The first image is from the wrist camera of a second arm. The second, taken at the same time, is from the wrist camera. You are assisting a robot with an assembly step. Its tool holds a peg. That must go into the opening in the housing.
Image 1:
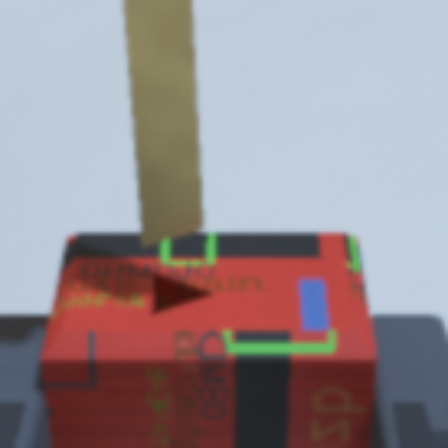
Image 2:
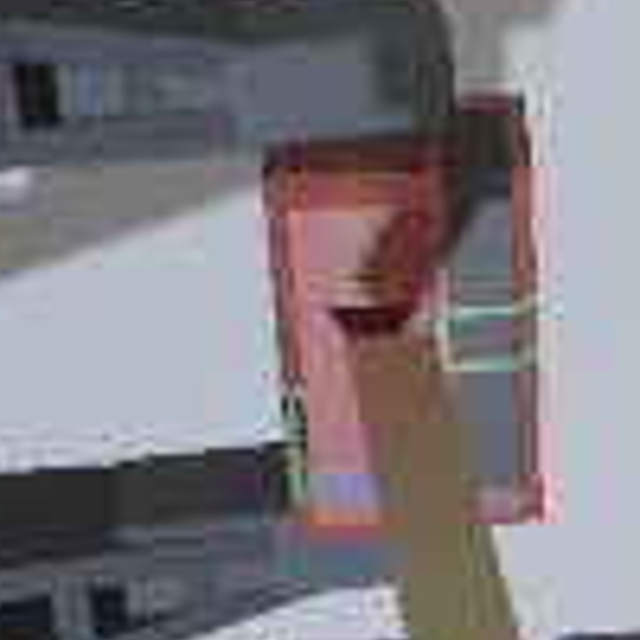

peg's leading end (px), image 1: (164, 230)
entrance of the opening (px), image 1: (173, 293)
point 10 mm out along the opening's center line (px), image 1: (171, 217)
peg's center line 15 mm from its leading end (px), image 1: (155, 100)
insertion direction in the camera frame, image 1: [0.00, 0.83, 0.56]
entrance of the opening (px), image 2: (372, 329)
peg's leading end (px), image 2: (389, 358)
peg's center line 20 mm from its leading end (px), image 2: (416, 466)
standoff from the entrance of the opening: 7 mm
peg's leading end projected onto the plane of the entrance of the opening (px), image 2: (390, 319)
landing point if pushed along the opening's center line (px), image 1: (166, 285)
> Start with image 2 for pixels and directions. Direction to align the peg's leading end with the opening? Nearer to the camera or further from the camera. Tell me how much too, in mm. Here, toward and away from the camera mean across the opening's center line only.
1 mm further
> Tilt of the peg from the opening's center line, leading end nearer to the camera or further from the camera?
further
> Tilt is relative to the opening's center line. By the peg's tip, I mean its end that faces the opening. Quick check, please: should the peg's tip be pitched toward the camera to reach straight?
Yes
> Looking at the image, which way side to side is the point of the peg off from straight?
Left
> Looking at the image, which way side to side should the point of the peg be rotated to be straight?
Right
